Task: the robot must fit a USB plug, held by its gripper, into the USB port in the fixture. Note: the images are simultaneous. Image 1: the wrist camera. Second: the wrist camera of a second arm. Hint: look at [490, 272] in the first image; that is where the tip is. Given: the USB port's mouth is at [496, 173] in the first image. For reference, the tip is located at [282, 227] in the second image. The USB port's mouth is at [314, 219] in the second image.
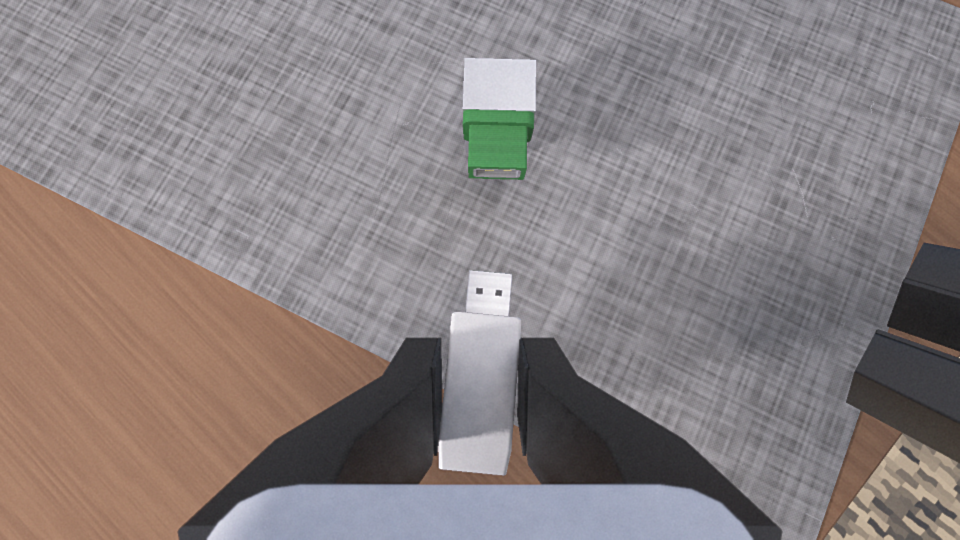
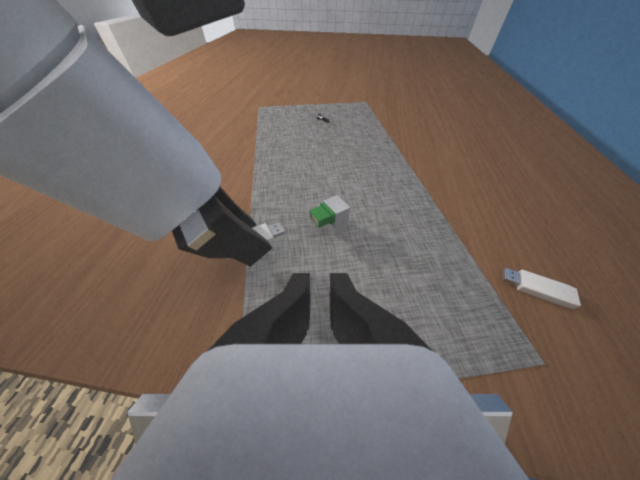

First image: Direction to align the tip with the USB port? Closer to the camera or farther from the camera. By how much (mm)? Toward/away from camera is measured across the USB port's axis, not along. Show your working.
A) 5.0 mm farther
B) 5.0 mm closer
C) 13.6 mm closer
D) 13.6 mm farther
The first image: tip at [490, 272], USB port at [496, 173]
The second image: tip at [282, 227], USB port at [314, 219]
Let g be the gap along the axis, d the offset away from the first image's camera, and s the offset to the right in the first image
s ≈ -1.0 mm
In the first image it looks 27.3 mm out along the axis: 0.93 g + 0.36 d = 27.3
In the second image it looks -4.1 mm across the axis (down is positive): 0.67 d + 0.74 s = -4.1
Solving: g = 31.3 mm, d = -5.0 mm
=> A
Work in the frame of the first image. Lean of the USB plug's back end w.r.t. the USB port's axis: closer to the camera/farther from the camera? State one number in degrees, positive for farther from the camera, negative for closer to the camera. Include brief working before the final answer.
If it were straight, the USB plug would be seen about 81° from end-on
It's seen about 80° from end-on
Its back end leans 81 - 80 = 1° closer to the camera, so its tip points farther from the camera
=> -1
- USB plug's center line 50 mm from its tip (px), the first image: [473, 460]
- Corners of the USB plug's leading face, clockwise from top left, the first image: [469, 269], [512, 273], [511, 276], [469, 272]
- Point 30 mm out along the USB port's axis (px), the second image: [285, 231]
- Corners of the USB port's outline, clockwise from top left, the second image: [310, 213], [317, 221], [317, 225], [310, 217]
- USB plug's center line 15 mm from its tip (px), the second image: [266, 233]
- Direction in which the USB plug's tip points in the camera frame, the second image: [0.88, -0.36, 0.31]
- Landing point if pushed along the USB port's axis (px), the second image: [313, 214]
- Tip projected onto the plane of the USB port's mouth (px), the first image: [493, 167]
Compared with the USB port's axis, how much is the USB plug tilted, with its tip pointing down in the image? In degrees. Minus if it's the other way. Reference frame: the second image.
3
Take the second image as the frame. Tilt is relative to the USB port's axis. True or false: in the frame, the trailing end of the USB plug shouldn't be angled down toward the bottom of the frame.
False
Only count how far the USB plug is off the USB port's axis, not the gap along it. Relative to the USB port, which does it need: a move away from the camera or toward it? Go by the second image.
away
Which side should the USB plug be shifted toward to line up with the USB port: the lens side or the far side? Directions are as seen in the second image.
the far side
